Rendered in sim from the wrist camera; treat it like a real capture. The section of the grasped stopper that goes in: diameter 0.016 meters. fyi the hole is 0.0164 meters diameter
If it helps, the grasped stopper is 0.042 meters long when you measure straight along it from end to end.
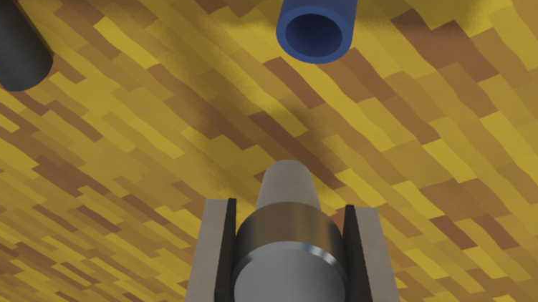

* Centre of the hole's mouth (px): (313, 36)
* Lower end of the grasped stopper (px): (287, 181)
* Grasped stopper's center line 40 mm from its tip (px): (289, 287)
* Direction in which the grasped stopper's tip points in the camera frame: [0.06, -0.37, 0.93]
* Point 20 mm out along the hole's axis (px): (303, 85)
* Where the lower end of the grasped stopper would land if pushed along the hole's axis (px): (312, 51)

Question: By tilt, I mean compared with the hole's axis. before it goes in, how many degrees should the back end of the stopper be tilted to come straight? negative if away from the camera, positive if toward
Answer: -26°

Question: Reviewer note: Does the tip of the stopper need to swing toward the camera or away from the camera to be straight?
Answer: The tip needs to swing 26° toward the camera.

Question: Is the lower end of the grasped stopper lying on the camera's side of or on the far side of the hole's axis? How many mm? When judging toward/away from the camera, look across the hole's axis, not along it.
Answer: Far side, 5.9 mm

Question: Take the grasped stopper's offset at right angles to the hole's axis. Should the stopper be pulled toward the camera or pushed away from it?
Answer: pulled

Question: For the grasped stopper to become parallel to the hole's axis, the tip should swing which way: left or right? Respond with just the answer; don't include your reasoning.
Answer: Right

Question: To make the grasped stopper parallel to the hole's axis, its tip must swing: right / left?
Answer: Right
